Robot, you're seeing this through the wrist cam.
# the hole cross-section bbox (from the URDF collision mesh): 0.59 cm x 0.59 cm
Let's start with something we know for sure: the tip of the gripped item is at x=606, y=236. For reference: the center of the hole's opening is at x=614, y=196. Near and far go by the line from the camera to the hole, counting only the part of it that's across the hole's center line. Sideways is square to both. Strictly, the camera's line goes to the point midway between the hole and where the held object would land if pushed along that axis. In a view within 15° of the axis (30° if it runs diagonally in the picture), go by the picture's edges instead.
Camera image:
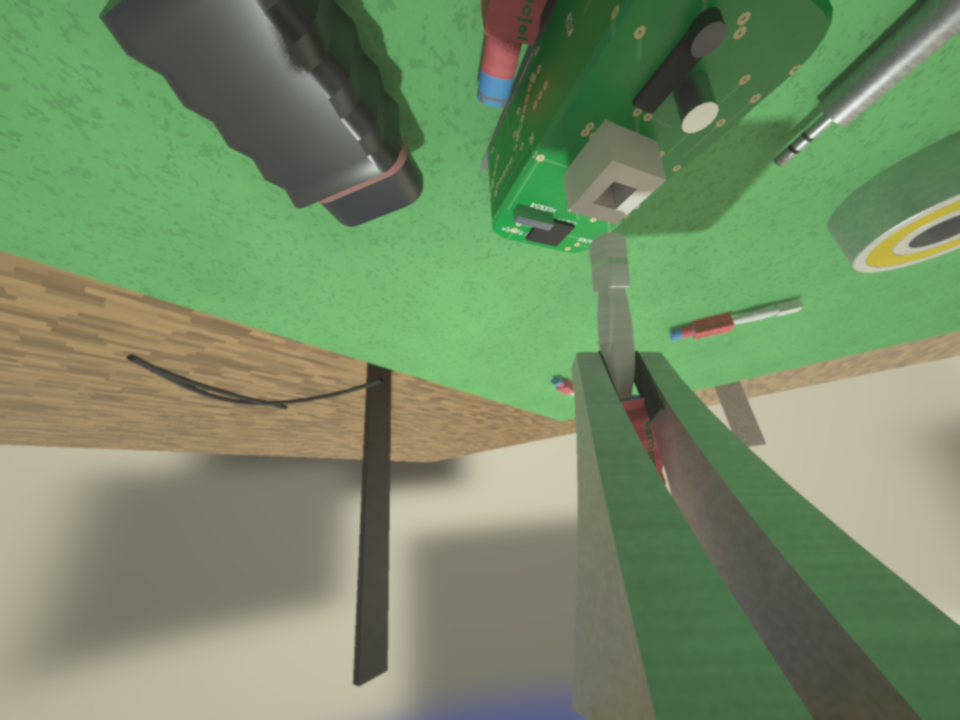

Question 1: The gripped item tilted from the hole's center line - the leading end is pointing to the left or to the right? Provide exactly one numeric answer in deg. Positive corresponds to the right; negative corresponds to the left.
+4
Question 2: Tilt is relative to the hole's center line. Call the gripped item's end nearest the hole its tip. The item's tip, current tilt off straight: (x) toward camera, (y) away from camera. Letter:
x
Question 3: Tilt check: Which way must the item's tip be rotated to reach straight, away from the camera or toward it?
The tip must be rotated 15° away from the camera.
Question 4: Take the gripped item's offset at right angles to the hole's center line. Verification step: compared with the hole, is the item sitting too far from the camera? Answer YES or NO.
YES
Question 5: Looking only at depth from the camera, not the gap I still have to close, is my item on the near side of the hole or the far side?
It's on the far side.
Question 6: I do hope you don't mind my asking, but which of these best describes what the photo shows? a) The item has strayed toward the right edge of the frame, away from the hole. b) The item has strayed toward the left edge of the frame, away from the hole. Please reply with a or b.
b
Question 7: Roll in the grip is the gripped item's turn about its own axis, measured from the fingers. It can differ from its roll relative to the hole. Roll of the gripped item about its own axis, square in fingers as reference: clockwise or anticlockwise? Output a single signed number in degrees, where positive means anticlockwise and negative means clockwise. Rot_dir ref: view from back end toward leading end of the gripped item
-20
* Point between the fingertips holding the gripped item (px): x=614, y=357
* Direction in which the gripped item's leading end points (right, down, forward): [-0.09, -1.00, 0.01]
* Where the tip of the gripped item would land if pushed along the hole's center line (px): x=603, y=218
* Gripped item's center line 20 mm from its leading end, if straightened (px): x=621, y=323
